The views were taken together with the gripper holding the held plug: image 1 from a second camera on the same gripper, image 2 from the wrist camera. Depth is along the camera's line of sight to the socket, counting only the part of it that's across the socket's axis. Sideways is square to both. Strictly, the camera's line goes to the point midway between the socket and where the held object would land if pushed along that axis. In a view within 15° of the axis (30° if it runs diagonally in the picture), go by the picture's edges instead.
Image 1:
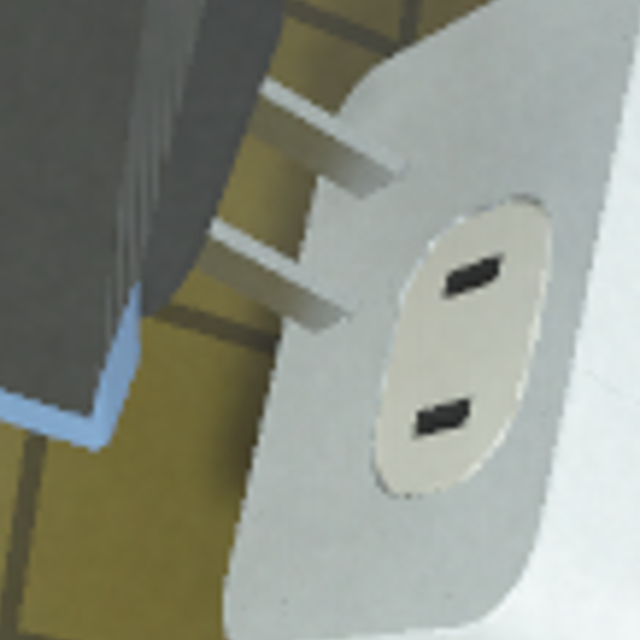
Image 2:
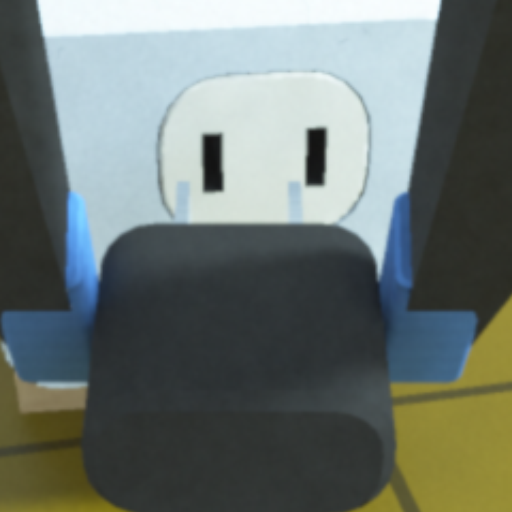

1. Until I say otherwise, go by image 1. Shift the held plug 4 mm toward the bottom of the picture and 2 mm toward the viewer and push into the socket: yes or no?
No. Tilt the held plug's rear end 4° toward the bottom of the picture and 7° toward the viewer, pivoting on its tip. Then make that move, and guide it straight in.
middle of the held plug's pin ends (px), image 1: (364, 250)
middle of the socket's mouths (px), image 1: (456, 347)
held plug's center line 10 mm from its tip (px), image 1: (262, 192)
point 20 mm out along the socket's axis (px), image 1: (260, 257)
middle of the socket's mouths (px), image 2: (264, 160)
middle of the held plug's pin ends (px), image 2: (238, 204)
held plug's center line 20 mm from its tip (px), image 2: (238, 306)
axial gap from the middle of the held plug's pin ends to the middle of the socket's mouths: 11 mm
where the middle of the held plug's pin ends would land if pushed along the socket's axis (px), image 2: (228, 162)
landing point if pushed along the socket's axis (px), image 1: (467, 298)
